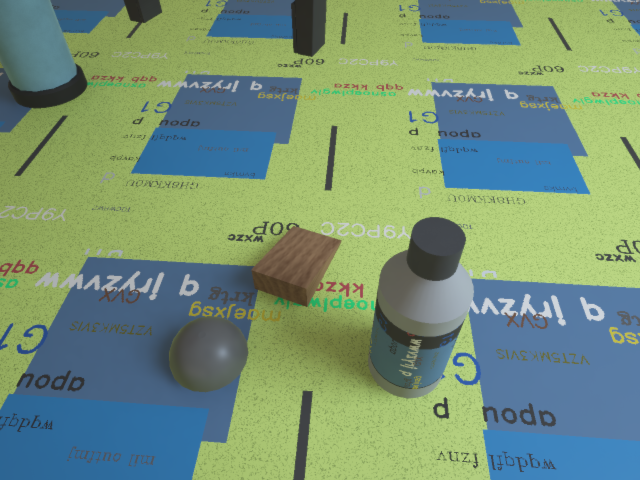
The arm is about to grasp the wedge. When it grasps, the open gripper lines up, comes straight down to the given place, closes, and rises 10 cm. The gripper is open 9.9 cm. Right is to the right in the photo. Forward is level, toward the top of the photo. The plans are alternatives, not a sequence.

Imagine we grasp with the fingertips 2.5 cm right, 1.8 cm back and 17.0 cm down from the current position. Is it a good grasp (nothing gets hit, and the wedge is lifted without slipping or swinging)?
No.

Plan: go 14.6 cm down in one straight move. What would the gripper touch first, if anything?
Nothing

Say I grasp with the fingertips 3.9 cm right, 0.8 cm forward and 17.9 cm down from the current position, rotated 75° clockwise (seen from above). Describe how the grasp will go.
A finger hits the wedge on the way in.

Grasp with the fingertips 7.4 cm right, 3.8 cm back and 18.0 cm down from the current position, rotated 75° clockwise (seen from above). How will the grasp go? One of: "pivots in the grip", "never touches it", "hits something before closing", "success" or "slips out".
never touches it

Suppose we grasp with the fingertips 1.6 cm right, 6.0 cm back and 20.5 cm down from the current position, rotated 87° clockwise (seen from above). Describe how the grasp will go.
A finger hits the dome on the way in.

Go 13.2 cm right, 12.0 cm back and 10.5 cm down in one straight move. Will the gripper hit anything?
Yes.

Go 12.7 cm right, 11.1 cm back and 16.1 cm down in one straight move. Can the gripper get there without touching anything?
No
